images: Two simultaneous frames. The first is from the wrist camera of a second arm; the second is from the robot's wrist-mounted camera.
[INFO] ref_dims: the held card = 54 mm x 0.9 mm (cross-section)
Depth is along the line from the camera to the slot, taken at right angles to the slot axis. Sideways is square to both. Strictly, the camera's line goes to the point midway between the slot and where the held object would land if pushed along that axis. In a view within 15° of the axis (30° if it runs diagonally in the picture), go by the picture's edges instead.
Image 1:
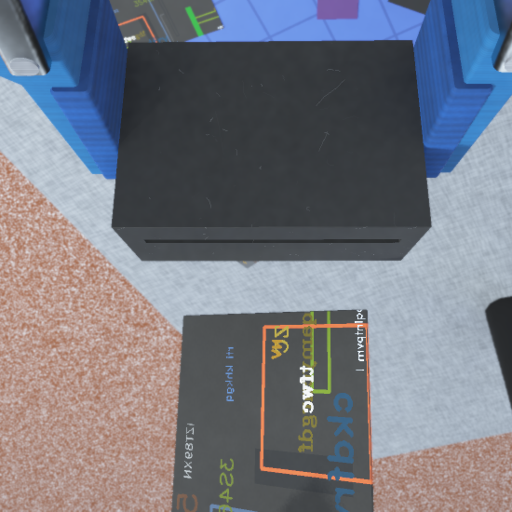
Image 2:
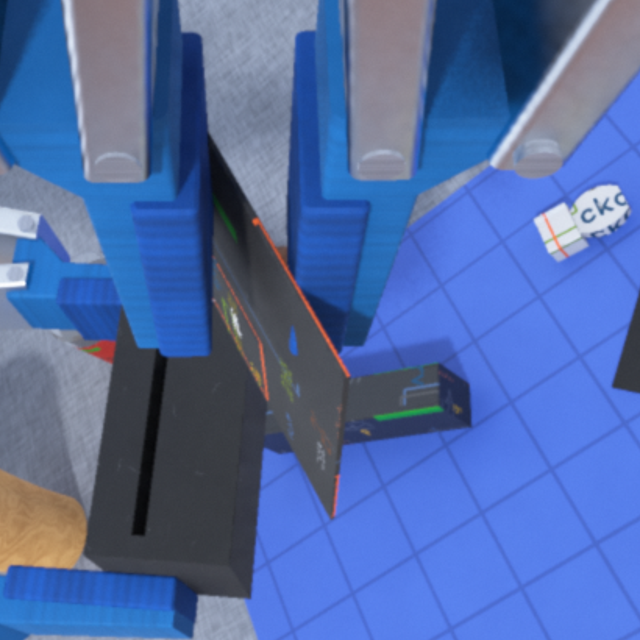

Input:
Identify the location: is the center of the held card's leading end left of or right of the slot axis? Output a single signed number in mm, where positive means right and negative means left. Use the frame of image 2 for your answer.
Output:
+22.8

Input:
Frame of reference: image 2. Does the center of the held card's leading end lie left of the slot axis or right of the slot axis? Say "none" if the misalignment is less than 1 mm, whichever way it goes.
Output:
Right

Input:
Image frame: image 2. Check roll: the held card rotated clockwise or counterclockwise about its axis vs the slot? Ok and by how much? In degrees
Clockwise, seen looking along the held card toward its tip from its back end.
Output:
Counterclockwise, 32 deg

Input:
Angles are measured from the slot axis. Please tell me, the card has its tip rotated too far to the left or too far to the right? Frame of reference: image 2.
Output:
Too far to the left.

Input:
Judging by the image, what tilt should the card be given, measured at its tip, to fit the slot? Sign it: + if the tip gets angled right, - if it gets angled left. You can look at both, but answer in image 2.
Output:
2°

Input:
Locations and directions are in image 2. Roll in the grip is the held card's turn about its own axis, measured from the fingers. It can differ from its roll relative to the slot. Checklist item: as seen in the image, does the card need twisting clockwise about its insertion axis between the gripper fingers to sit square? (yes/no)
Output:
Yes

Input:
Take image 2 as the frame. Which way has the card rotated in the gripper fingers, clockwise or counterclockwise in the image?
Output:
Counterclockwise

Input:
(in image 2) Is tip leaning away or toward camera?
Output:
away

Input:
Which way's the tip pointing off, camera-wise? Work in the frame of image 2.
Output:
Away from the camera.

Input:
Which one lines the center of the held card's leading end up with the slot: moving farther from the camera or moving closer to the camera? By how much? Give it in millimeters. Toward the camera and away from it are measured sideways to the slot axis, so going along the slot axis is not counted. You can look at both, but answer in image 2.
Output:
Farther, 13.3 mm
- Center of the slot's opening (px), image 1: (272, 241)
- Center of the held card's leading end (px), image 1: (267, 312)
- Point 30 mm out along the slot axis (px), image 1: (272, 385)
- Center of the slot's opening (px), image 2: (154, 407)
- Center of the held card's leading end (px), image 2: (269, 401)
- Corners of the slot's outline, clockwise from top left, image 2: (163, 291), (176, 291), (145, 536), (131, 535)
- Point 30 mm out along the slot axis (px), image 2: (126, 357)
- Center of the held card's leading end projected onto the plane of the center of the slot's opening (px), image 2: (273, 419)
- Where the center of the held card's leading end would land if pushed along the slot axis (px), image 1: (267, 266)
